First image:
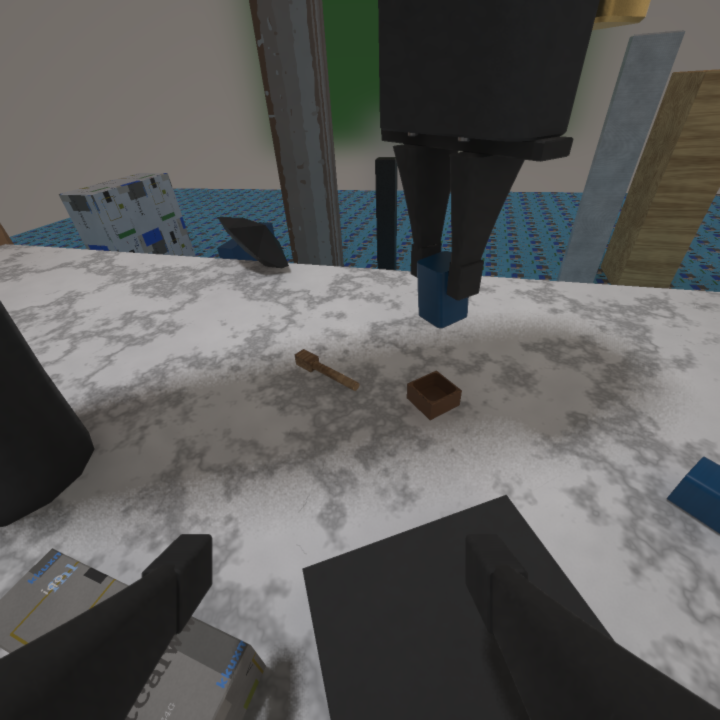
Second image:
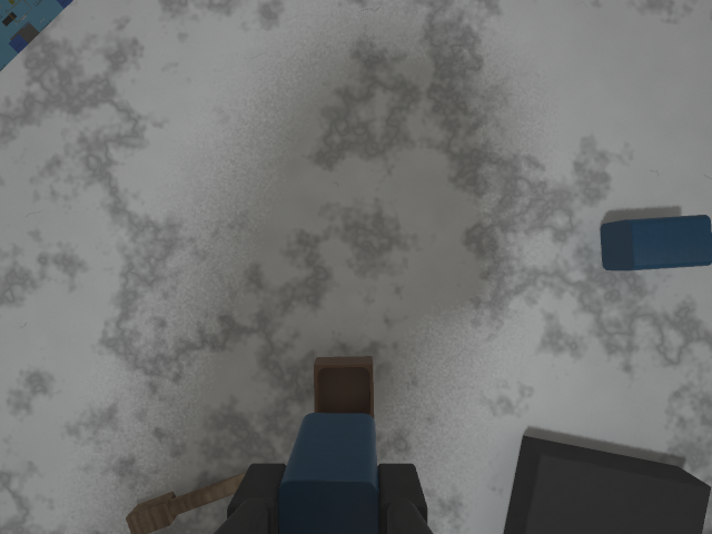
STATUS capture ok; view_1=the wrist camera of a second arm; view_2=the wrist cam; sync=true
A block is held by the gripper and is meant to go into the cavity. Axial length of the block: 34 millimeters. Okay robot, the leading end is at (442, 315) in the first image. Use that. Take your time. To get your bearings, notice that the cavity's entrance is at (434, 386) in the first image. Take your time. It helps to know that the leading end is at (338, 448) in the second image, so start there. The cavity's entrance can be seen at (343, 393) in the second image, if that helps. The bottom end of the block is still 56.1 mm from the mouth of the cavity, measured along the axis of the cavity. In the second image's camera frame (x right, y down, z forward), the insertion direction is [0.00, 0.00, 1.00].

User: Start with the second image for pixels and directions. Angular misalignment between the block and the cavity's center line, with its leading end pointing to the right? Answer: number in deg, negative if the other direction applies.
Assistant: 1.0
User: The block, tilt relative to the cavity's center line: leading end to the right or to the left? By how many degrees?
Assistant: 1.0° right
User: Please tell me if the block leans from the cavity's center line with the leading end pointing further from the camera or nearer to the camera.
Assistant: nearer
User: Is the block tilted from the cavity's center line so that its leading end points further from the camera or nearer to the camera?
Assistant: nearer
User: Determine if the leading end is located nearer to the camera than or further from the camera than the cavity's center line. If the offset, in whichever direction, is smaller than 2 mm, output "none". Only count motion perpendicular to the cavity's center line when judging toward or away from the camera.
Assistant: none
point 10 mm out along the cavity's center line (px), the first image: (435, 375)
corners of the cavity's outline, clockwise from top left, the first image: (410, 383), (436, 371), (458, 389), (431, 402)
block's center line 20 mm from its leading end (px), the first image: (443, 284)
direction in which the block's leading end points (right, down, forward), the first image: [0.13, 0.78, 0.61]
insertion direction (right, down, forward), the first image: [0.05, 0.80, 0.60]
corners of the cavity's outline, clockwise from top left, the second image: (317, 367), (369, 366), (370, 419), (317, 420)
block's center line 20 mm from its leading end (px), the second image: (333, 489)
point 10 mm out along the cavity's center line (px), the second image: (343, 401)
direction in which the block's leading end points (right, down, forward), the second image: [0.02, -0.07, 1.00]
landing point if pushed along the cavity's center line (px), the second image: (344, 391)
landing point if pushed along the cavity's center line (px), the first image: (435, 386)
